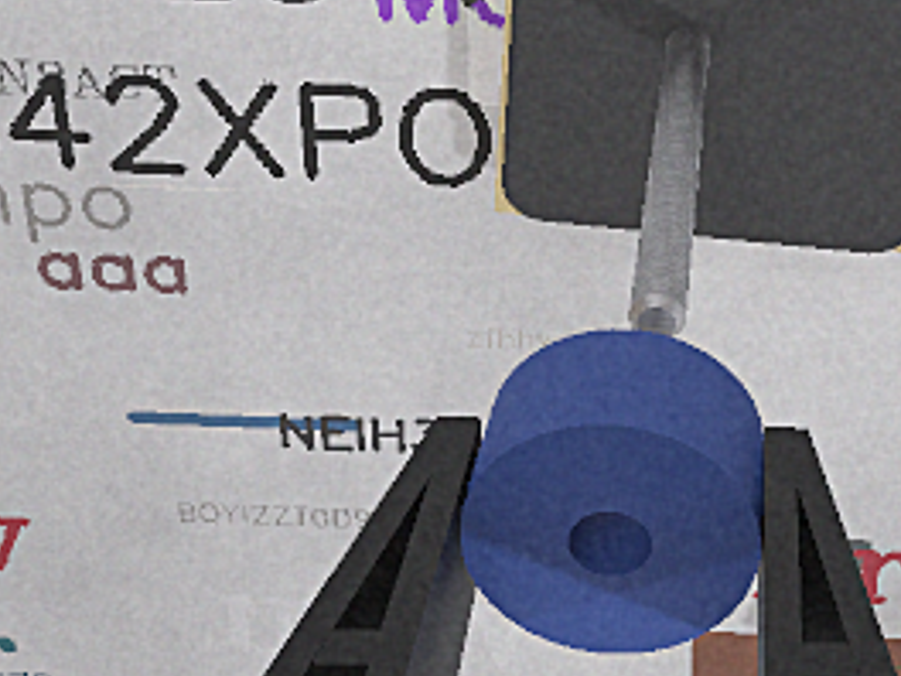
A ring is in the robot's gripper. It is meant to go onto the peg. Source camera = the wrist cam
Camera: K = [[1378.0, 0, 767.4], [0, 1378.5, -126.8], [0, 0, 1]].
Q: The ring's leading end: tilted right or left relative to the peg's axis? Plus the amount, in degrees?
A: Right, 1°
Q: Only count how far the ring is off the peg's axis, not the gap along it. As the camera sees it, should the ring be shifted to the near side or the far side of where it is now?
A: the near side
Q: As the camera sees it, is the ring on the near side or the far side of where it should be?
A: the far side
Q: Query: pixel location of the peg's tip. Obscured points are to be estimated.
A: (656, 323)
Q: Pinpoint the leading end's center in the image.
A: (626, 439)
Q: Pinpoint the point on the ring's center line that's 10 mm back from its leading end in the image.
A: (613, 521)
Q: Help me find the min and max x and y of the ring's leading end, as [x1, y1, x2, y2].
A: [490, 326, 764, 543]
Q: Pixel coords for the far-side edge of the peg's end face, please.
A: (654, 339)
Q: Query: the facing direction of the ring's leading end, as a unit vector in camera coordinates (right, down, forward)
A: [0.02, -0.36, 0.93]
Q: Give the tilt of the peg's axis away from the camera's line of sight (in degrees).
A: 39°
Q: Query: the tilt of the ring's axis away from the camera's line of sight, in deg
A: 44°
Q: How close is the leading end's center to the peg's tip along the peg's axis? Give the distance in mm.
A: 15 mm
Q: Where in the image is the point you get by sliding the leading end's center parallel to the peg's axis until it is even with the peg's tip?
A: (640, 337)
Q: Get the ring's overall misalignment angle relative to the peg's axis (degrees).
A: 1°
